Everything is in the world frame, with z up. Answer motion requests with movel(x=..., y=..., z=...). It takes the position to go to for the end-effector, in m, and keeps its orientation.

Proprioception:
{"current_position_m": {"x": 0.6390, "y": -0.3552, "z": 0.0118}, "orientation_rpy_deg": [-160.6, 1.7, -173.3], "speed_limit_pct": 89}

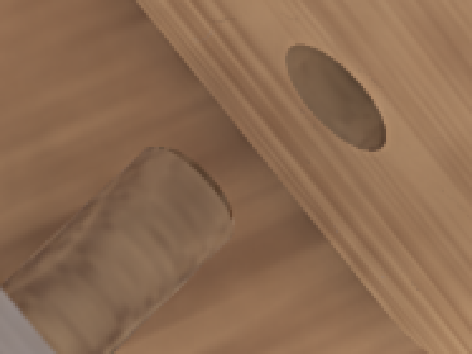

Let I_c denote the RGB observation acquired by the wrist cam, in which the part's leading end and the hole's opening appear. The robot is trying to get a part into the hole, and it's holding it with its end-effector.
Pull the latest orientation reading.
[-160.6, 1.7, -173.3]
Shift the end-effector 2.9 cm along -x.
movel(x=0.6100, y=-0.3552, z=0.0118)
